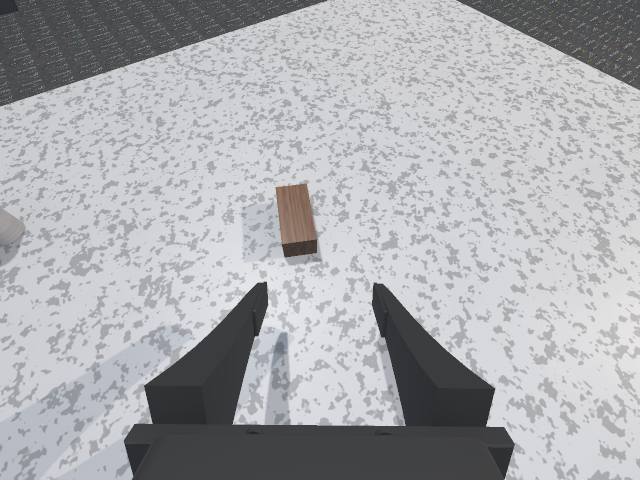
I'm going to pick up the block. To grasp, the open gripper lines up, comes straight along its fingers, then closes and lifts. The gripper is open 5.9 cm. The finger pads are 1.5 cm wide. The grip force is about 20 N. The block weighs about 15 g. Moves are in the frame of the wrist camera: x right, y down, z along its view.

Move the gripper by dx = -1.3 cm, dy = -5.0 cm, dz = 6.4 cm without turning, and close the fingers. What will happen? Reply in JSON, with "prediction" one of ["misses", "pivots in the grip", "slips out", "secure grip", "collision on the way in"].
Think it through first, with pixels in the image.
Open fingertips: (264, 213) and (341, 214)
Their height above the table: 1.0 cm
Way in: clear.
The fingers overlap it by 2.4 cm from their tips.
Width at the pads: 2.5 cm
Once gripped, the pads press on it head-on.
Weight: about 15 g
Center of mass: (295, 219)
The pads can hold that.
Answer: {"prediction": "secure grip"}
